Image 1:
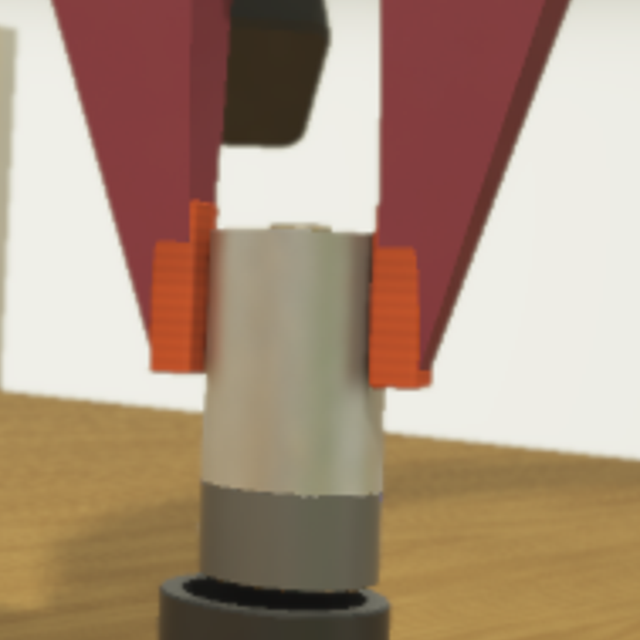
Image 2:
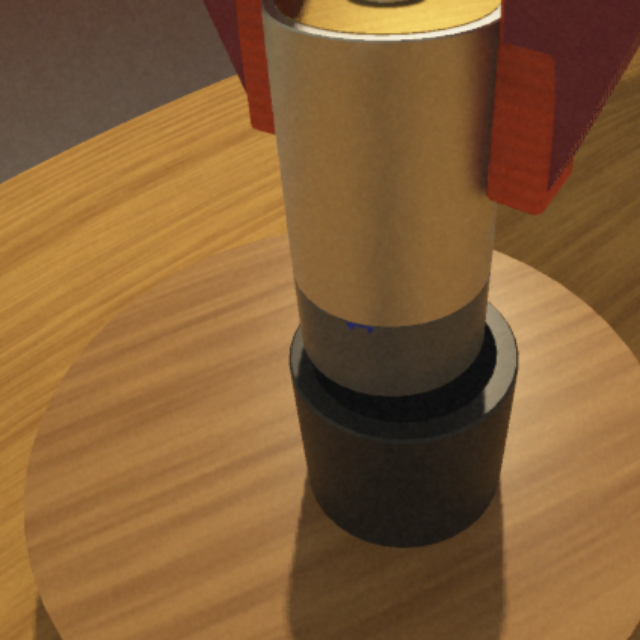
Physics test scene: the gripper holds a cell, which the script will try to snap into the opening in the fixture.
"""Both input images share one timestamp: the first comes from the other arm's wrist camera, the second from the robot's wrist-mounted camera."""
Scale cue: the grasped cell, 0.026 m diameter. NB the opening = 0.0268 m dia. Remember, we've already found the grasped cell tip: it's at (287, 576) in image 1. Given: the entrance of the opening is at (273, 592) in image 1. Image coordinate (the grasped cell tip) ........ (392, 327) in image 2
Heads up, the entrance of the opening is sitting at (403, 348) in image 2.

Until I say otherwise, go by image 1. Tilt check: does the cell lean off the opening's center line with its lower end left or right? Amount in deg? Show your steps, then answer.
Lower end at (287, 576)
50 mm back along its center line: (299, 232)
If it were straight, that would be at (299, 232)
The difference has a component of 0.0 px left
At about 6.95 px/mm, that's 0.0 / 6.95 = 0.0 mm
Its back end leans asin(0.0 / 50) = 0° that way
Answer: 0 deg
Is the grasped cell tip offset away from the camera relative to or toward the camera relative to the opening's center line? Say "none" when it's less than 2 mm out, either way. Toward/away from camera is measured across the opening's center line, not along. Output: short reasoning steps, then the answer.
Image 1: lower end at (287, 576), opening at (273, 592)
Image 2: lower end at (392, 327), opening at (403, 348)
Let g be the gap along the axis, d the offset away from image 1's camera, and s the offset to the right in image 1
s ≈ 1.9 mm
In image 1 it looks 2.4 mm out along the axis: 0.98 g + 0.17 d = 2.4
In image 2 it looks 3.0 mm out along the axis: 0.68 g - 0.72 d + 0.15 s = 3.0
Solving: g = 2.7 mm, d = -1.3 mm
Answer: none
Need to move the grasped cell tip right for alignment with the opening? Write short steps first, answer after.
Lower end at (287, 576), opening at (273, 592)
Gap along the axis ≈ 2.6 mm
Pushed straight in, it lands at (286, 594)
Its miss has a component of 13.0 px right
Scale that way ≈ 7.02 px/mm
Offset = 13.0 / 7.02 = 1.9 mm
Answer: No
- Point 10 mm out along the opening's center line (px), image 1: (276, 523)
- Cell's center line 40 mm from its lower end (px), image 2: (389, 72)
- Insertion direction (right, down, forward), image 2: [0.00, 0.63, 0.78]
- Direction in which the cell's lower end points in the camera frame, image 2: [0.00, 0.63, 0.78]
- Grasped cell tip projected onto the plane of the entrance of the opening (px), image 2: (393, 340)
